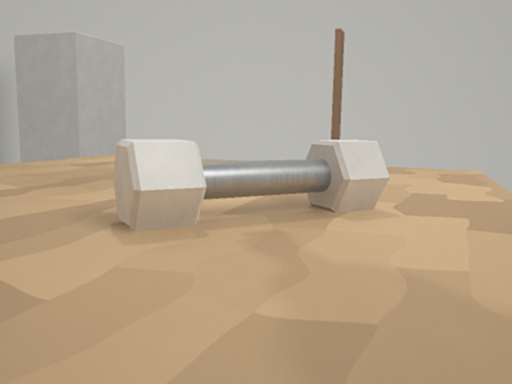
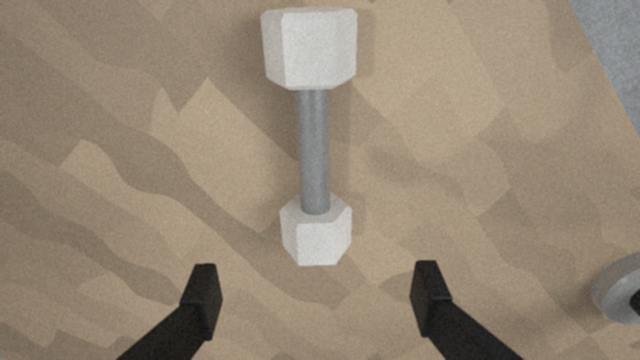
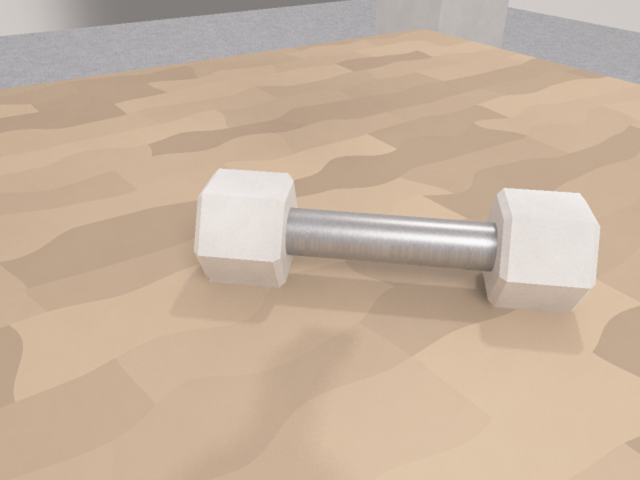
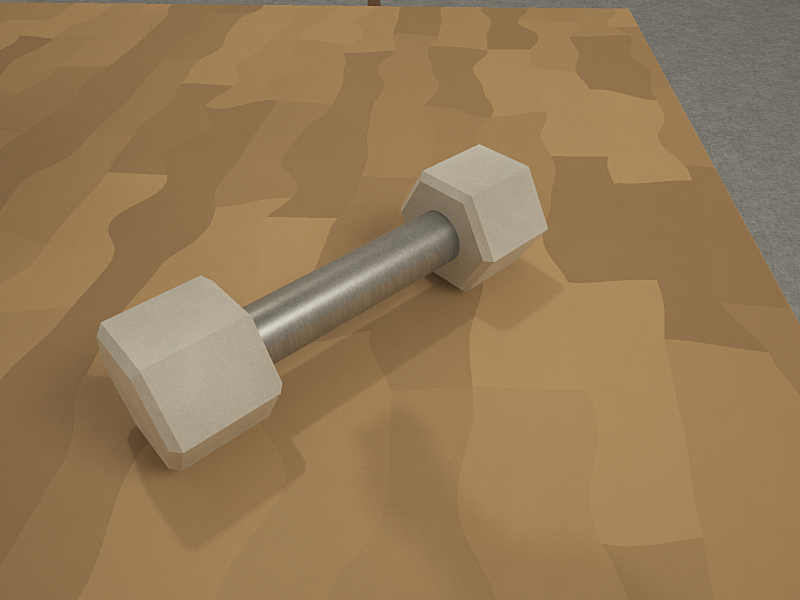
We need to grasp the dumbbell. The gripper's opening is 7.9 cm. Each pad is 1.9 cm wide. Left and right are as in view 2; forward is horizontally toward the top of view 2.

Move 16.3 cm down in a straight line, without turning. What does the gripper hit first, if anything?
The table
